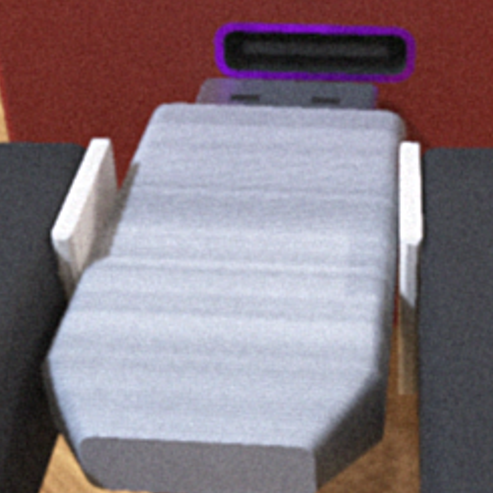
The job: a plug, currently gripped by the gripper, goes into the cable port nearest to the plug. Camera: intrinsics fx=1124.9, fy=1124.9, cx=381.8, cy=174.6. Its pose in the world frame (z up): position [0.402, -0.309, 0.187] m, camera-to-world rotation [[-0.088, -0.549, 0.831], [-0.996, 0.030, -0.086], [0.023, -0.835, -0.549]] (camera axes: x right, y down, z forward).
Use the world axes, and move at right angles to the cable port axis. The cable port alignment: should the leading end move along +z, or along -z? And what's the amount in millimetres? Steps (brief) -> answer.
Move right ≈ 1.7 mm, along [-0.10, -0.98, -0.15]
Move farther from the camera ≈ -5.3 mm, along [0.02, 0.15, -0.99]
z: 1.7 × -0.15 + -5.3 × -0.99 = 5.0 mm
Final answer: +z, 5.0 mm

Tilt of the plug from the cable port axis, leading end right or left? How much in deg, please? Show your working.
Leading end at (291, 97)
30 mm back along its center line: (244, 284)
If it were straight, that would be at (261, 280)
The difference has a component of 16.0 px left
At about 12.44 px/mm, that's 16.0 / 12.44 = 1.3 mm
Its tail end leans asin(1.3 / 30) = 2° that way, so its leading end points right
Final answer: Right, 2°

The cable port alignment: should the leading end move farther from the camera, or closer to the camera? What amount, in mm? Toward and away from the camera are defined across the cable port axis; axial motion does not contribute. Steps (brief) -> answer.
Leading end at (291, 97), cable port at (315, 52)
Gap along the axis ≈ 0.6 mm
Pushed straight in, it lands at (291, 95)
Its miss has a component of 45.5 px farther from the camera
Scale that way ≈ 8.62 px/mm
Offset = 45.5 / 8.62 = 5.3 mm
Final answer: Closer, 5.3 mm

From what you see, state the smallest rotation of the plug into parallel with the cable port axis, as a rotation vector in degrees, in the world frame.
[0, 1, 3]

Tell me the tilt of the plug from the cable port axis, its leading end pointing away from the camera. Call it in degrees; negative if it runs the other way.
-1

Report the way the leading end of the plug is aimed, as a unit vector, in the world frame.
[0.99, -0.15, 0.01]

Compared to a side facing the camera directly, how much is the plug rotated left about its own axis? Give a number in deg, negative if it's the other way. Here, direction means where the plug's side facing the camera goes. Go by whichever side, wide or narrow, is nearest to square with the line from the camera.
14

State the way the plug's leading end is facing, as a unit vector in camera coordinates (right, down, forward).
[0.06, -0.56, 0.83]

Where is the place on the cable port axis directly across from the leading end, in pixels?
(314, 55)
